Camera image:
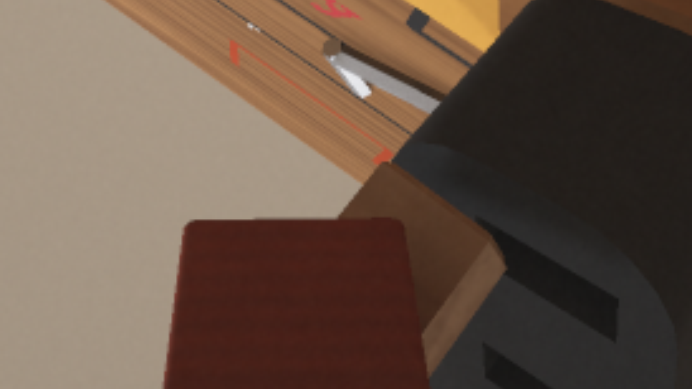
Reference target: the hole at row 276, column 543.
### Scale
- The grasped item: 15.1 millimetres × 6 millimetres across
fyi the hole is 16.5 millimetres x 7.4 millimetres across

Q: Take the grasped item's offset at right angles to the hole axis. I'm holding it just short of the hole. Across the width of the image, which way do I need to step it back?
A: To the right.
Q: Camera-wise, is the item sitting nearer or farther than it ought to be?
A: nearer
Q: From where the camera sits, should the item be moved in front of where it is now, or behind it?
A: behind
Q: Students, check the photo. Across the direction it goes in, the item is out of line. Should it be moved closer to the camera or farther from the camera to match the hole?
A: Farther
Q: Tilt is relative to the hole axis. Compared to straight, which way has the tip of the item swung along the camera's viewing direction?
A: Toward the camera
